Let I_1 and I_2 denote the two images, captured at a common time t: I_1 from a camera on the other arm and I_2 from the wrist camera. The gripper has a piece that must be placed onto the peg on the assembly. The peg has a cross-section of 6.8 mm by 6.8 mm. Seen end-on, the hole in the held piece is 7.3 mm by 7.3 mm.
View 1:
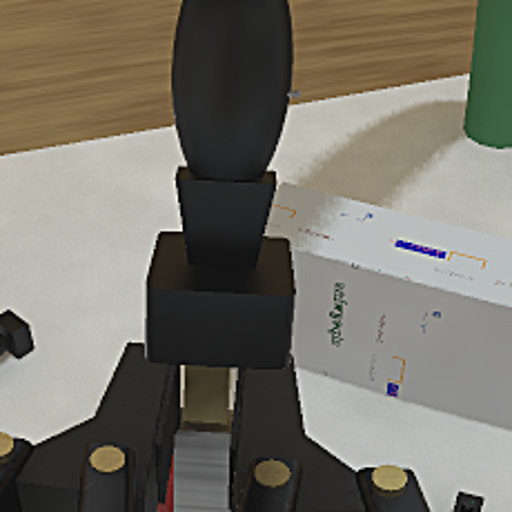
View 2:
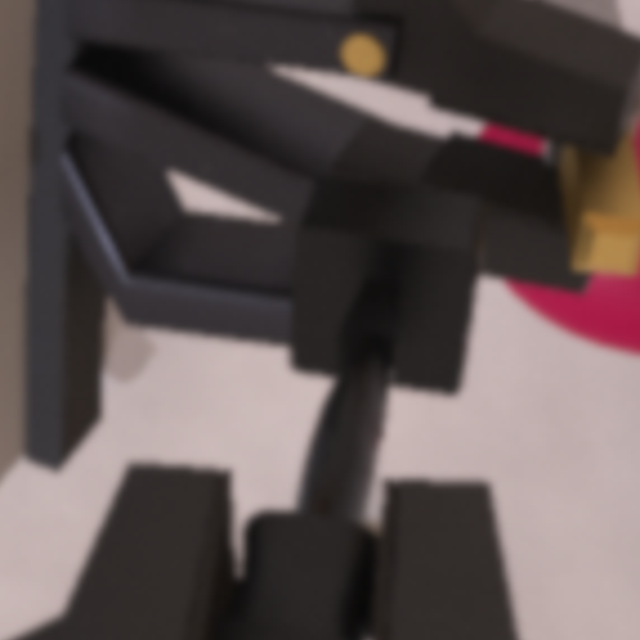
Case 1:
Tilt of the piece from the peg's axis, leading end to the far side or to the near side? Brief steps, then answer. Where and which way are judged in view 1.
If it were straight, the piece would be seen about 67° from end-on
It's seen about 61° from end-on
Its rear end leans 67 - 61 = 6° to the near side, so its leading end points to the far side
Answer: far side

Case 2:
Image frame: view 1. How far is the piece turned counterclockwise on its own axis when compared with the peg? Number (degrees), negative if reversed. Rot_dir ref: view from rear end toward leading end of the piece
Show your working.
Across its leading end, its midline runs from (151, 329) to (287, 336)
Matched to the peg, that would run from (151, 327) to (287, 337)
So it's rolled about 2° counterclockwise
Answer: +2

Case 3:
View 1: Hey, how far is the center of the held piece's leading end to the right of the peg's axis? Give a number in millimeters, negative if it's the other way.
+1.3

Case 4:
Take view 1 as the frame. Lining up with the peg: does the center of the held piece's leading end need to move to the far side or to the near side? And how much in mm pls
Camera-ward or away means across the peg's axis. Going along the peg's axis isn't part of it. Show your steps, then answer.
View 1: leading end at (219, 333), peg at (211, 284)
View 2: leading end at (395, 257), peg at (611, 252)
Let g be the gap along the axis, d the offset away from view 1's camera, and s the offset to the right in view 1
s ≈ 1.3 mm
In view 1 it looks -6.2 mm out along the axis: 0.94 g + 0.33 d = -6.2
In view 2 it looks -21.5 mm across the axis (right is positive): 0.97 d - 0.25 s = -21.5
Solving: g = 1.1 mm, d = -21.8 mm
Answer: far side, 21.8 mm
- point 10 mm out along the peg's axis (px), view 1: (213, 221)
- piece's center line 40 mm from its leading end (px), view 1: (235, 17)
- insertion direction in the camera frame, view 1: [-0.06, 0.99, 0.10]
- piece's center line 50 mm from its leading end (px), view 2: (304, 605)
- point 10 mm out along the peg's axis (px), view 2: (620, 308)
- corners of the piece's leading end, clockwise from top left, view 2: (315, 171), (488, 196), (471, 338), (306, 314)
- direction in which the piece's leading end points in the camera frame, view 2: [0.11, -0.39, 0.92]
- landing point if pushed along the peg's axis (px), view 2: (395, 251)
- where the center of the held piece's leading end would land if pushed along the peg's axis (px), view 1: (218, 341)
